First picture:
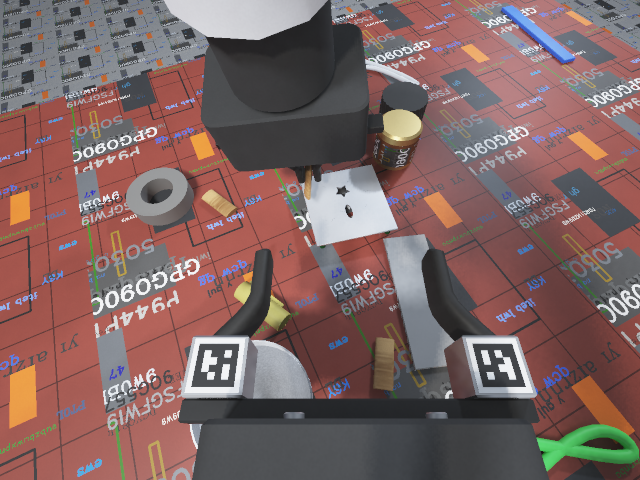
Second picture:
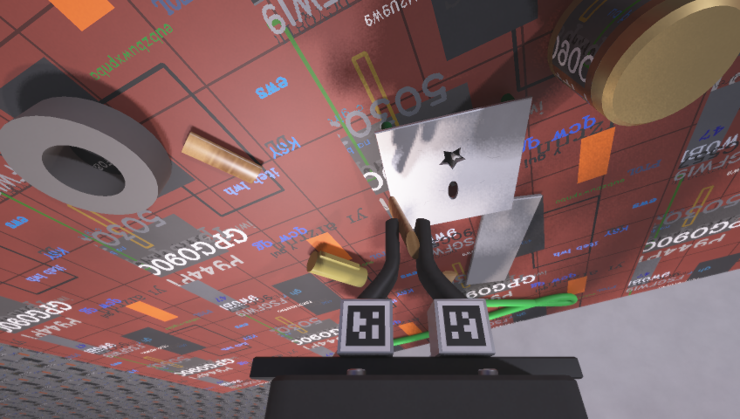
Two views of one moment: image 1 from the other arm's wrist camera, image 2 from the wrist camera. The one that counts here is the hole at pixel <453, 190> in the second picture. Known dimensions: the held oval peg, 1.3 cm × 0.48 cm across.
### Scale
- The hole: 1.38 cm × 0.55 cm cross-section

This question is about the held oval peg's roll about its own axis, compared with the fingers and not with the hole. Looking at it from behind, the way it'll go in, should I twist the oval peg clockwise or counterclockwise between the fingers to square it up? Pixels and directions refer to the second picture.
clockwise

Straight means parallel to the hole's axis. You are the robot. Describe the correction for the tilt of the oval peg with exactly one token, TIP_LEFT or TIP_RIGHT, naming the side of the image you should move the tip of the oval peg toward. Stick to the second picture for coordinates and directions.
TIP_RIGHT

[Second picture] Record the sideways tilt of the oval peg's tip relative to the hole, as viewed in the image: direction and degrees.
Left, 11°

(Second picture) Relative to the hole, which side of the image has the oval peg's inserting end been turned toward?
Left

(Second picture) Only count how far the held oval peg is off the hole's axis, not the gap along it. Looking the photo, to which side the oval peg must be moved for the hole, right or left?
Right

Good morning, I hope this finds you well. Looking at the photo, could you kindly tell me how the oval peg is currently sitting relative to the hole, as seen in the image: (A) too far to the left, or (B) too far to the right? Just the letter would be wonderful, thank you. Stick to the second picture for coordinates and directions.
A

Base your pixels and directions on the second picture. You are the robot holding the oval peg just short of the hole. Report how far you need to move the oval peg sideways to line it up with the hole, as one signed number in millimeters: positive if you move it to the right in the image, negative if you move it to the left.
+30.2 mm

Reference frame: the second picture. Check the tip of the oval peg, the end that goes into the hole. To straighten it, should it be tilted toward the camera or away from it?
Toward the camera

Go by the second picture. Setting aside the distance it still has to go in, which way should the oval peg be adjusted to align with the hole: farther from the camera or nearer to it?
Farther

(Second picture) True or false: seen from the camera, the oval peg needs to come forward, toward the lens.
False

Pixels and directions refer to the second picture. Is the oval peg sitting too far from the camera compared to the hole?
No
